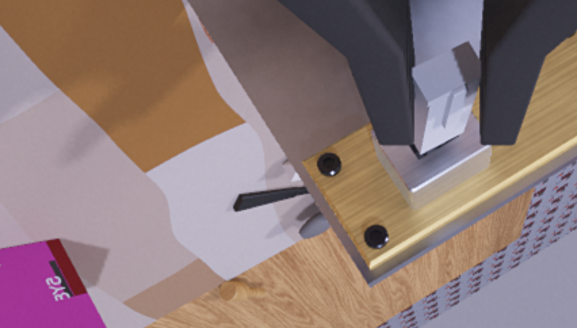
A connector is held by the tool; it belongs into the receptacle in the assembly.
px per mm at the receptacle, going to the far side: 3.8
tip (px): (434, 131)
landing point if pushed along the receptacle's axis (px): (435, 144)
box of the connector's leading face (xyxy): [405, 108, 463, 154]
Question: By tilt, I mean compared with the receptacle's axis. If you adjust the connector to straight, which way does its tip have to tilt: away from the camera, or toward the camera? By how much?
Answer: Toward the camera, 6 degrees
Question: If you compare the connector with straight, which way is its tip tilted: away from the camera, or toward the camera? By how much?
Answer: Away from the camera, 6 degrees
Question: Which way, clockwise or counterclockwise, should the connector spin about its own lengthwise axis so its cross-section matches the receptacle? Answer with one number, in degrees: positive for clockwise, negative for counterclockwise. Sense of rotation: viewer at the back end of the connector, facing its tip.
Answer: -2
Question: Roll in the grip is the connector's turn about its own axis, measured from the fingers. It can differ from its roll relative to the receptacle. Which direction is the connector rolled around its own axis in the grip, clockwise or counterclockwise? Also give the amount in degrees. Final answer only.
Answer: 30° counterclockwise
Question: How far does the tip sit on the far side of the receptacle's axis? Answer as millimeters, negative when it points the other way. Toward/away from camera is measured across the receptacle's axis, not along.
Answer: -2
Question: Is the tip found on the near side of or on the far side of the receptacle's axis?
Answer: near side
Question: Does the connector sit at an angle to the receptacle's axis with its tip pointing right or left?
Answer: left
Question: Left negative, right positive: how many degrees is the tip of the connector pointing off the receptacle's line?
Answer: -6°
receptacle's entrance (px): (431, 136)
